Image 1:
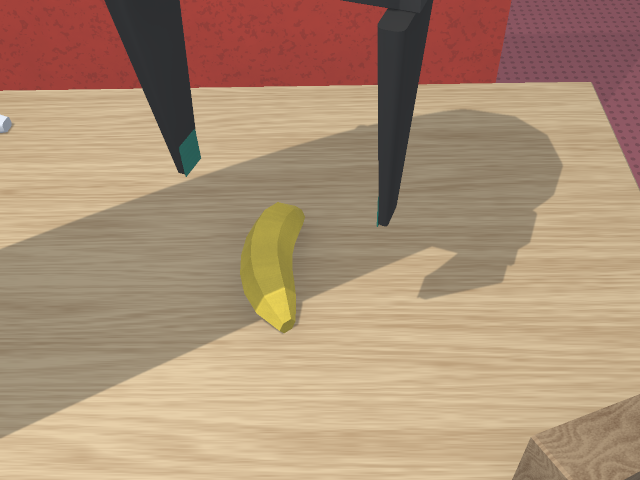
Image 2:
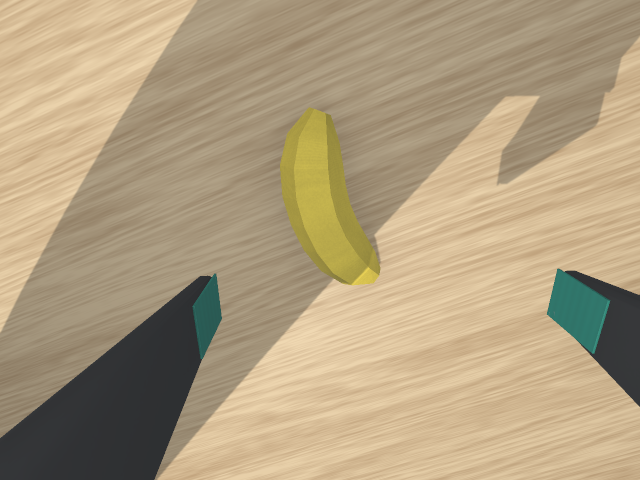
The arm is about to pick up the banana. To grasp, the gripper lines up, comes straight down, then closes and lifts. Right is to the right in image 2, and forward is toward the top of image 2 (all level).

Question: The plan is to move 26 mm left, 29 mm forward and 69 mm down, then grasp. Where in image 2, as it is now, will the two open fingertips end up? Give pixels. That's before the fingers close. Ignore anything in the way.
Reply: [196, 169] and [416, 166]

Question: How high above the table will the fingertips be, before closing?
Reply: 10 mm

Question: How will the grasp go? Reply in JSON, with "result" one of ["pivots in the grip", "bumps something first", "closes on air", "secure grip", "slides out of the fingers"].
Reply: {"result": "secure grip"}

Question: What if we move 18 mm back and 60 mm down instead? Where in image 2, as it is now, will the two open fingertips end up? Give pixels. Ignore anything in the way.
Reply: [256, 269] and [465, 266]

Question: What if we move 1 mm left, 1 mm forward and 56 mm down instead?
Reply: [248, 235] and [471, 232]

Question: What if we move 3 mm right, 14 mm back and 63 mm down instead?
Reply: [262, 259] and [469, 256]

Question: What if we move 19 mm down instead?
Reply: [233, 270] and [517, 266]

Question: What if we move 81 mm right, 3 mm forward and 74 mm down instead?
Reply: [417, 220] and [619, 217]

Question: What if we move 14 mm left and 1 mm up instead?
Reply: [172, 298] and [507, 293]

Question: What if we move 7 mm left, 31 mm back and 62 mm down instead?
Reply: [244, 290] and [447, 287]
